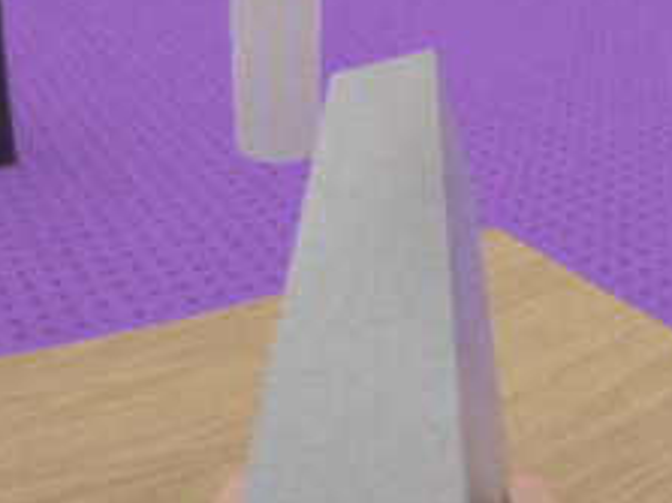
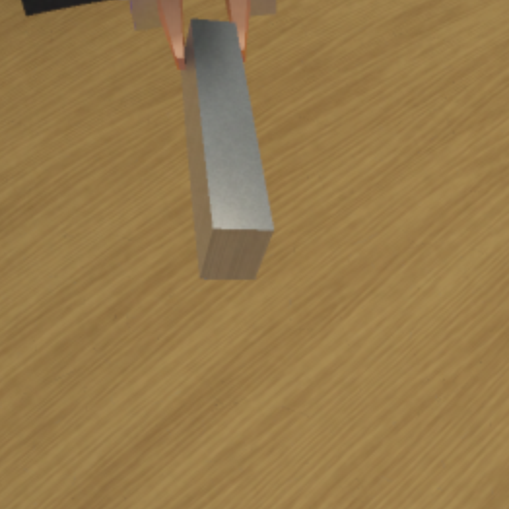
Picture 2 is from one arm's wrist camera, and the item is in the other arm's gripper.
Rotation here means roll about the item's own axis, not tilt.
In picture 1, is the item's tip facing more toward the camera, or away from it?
Away
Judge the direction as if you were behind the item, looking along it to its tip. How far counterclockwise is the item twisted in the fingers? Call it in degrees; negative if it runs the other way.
+15
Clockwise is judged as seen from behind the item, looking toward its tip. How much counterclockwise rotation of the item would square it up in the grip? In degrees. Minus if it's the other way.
-15
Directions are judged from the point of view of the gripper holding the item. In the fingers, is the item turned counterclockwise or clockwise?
Counterclockwise
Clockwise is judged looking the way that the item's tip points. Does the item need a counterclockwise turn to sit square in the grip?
No
